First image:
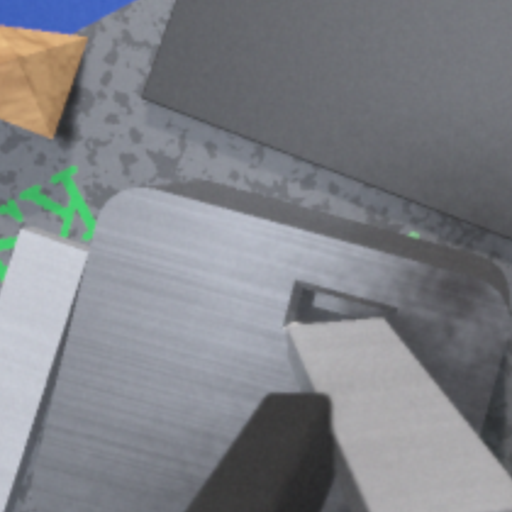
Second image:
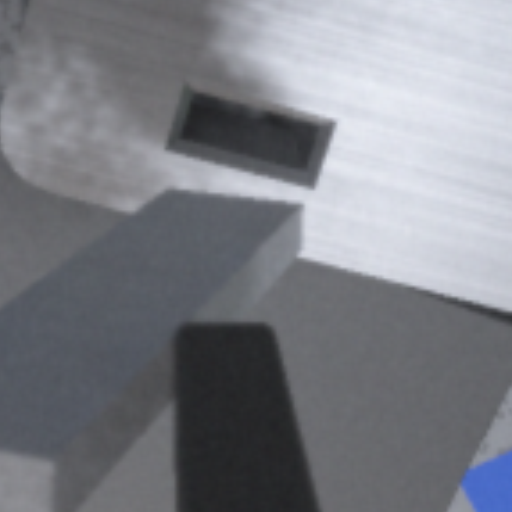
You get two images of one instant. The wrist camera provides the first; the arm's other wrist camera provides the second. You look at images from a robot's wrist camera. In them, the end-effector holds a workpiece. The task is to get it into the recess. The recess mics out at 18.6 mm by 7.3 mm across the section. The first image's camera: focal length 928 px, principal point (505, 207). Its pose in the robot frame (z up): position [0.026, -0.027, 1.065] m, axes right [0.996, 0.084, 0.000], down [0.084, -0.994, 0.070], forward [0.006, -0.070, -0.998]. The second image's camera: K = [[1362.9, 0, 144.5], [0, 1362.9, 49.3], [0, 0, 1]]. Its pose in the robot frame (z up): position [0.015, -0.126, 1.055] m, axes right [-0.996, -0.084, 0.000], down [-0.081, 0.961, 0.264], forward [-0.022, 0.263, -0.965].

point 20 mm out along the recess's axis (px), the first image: (320, 338)
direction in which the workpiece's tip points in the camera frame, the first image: [-0.35, -0.17, 0.92]
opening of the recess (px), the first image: (339, 318)
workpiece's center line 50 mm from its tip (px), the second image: (69, 365)
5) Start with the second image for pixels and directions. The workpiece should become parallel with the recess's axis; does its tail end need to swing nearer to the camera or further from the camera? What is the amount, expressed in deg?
further, 10.6°
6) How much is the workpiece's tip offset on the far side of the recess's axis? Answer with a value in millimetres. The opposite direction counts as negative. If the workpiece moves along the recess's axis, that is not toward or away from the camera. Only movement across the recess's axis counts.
+0.8
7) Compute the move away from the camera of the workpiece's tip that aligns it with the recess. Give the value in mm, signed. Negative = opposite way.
-0.8
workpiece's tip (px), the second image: (234, 218)
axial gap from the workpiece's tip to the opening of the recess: 26.3 mm
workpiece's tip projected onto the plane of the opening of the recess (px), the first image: (358, 310)
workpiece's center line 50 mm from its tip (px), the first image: (405, 454)
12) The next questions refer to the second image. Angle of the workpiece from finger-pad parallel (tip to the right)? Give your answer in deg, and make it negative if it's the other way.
+20.4
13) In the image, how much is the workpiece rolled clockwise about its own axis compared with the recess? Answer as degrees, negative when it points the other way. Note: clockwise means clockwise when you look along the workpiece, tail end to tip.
-15.6
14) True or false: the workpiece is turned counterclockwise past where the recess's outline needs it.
True
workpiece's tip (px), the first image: (335, 337)
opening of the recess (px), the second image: (250, 135)
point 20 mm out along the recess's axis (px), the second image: (262, 187)
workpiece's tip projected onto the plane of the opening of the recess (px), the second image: (222, 146)
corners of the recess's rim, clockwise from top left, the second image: (194, 94), (322, 128), (306, 176), (179, 142)
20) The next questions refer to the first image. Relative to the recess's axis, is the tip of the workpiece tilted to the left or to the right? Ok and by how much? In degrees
left, 20.4°
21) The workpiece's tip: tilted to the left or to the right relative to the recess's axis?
left
